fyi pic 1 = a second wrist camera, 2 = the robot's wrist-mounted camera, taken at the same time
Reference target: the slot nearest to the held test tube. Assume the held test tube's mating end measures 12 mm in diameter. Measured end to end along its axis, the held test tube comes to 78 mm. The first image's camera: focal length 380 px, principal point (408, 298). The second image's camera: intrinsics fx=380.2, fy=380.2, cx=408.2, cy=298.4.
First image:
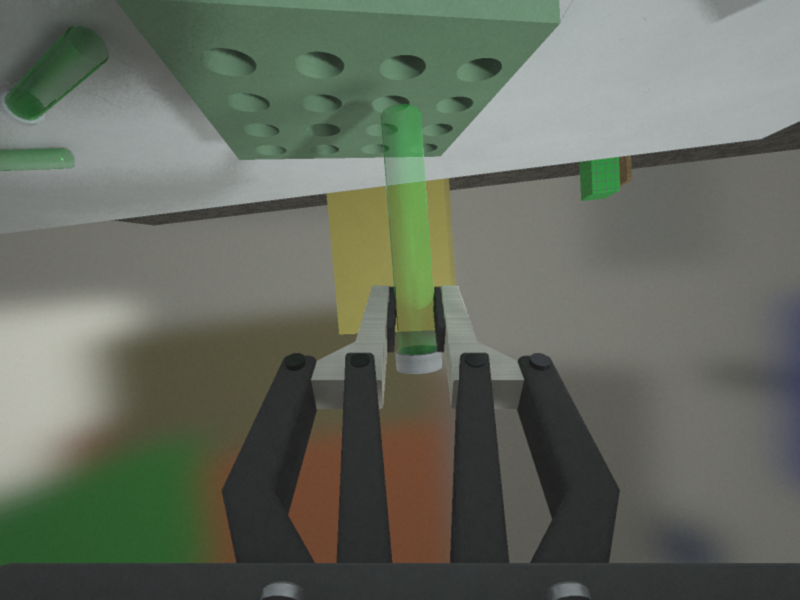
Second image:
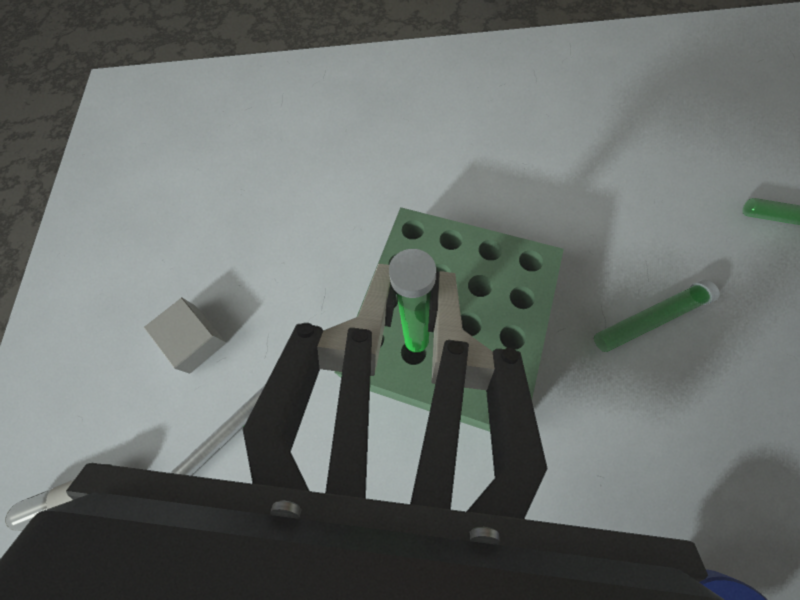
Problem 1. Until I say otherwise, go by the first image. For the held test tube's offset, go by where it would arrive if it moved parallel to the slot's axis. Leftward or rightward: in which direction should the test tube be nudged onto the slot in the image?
Rightward

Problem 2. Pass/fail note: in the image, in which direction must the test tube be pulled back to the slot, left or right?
Right

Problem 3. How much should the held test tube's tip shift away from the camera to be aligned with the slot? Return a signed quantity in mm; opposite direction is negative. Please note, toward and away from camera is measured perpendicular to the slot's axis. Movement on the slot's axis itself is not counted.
-3.4

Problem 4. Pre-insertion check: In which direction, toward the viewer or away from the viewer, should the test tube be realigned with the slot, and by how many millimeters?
Toward the viewer, 3.4 mm

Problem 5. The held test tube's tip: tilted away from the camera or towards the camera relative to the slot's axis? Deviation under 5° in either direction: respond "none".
none
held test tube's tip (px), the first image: (400, 112)
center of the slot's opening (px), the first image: (402, 68)
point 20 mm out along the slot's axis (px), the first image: (408, 139)
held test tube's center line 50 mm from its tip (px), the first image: (412, 279)
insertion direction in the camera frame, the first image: [-0.08, -0.99, -0.07]
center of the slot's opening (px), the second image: (413, 352)
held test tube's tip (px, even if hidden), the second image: (416, 340)
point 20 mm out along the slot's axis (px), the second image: (412, 342)
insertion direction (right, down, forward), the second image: [0.04, 0.37, 0.93]
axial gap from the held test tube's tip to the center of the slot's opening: 10.6 mm
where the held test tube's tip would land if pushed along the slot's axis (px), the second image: (417, 346)
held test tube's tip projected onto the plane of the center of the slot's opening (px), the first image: (397, 74)
